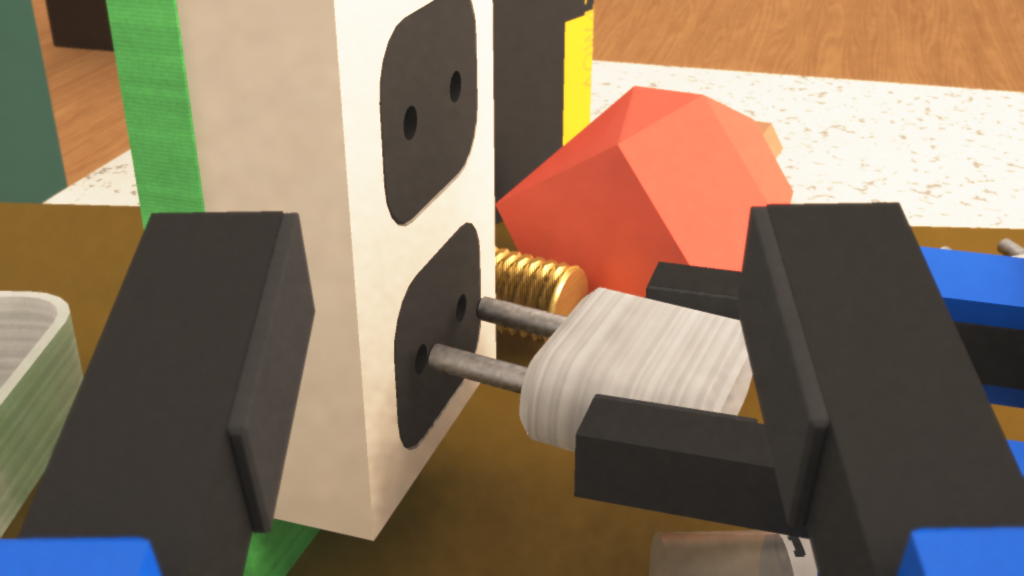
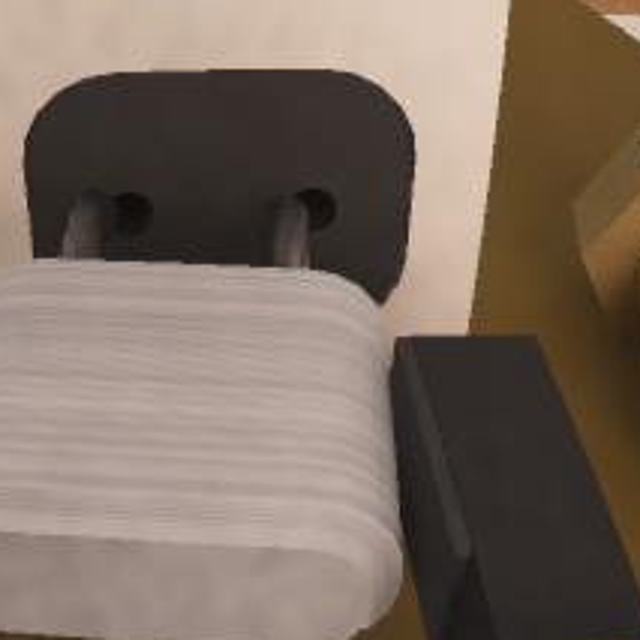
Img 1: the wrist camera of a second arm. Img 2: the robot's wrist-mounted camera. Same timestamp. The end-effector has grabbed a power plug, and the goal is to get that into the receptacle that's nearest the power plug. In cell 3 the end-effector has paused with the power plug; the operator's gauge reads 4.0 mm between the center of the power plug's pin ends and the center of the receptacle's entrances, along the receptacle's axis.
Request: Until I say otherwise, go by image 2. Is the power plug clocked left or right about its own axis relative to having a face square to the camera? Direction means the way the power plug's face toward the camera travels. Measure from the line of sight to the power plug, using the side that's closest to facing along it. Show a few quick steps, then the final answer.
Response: Across its tip, its midline runs from (75, 204) to (307, 213)
Square to the camera, that would run from (75, 194) to (305, 222)
So it's rolled about 6° left
Answer: Left
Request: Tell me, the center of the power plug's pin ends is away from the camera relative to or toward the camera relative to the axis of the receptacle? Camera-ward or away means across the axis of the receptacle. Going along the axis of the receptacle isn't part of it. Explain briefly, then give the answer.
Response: Image 2: tip at (190, 208), receptacle at (220, 211)
Image 1: tip at (456, 330), receptacle at (442, 332)
Let g be the gap along the axis, d the offset away from image 2's camera, and s the offset to the right in image 2
s ≈ -3.0 mm
In image 2 it looks -0.6 mm out along the axis: 0.5 g + 0.86 d + 0.02 s = -0.6
In image 1 it looks 2.4 mm out along the axis: 0.94 g + 0.18 d + 0.28 s = 2.4
Solving: g = 4.0 mm, d = -3.0 mm
Answer: Toward
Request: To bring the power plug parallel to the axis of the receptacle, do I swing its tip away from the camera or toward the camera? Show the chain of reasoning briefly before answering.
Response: Tip at (190, 208)
30 mm back along its center line: (165, 414)
If it were straight, that would be at (196, 399)
The difference has a component of 14.3 px away from the camera
At about 9.72 px/mm, that's 14.3 / 9.72 = 1.5 mm
Its rear end leans asin(1.5 / 30) = 3° that way, so its tip points toward the camera
Answer: Away
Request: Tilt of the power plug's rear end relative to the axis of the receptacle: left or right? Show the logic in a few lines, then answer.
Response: Tip at (190, 208)
30 mm back along its center line: (165, 414)
If it were straight, that would be at (196, 399)
The difference has a component of 31.5 px left
At about 12.63 px/mm, that's 31.5 / 12.63 = 2.5 mm
Its rear end leans asin(2.5 / 30) = 5° that way, so its tip points right
Answer: Left
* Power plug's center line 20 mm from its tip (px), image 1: (566, 359)
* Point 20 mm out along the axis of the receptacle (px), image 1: (551, 351)
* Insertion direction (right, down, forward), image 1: [-0.95, -0.14, 0.28]
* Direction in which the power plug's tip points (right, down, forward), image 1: [-0.92, -0.22, 0.33]
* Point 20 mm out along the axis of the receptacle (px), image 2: (228, 324)
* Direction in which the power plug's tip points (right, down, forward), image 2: [0.10, -0.69, 0.72]
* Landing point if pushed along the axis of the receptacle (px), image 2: (190, 188)
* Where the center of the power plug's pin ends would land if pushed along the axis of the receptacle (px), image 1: (434, 326)
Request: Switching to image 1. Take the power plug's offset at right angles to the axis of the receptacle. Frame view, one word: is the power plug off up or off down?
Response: up
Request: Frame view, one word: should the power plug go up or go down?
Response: down
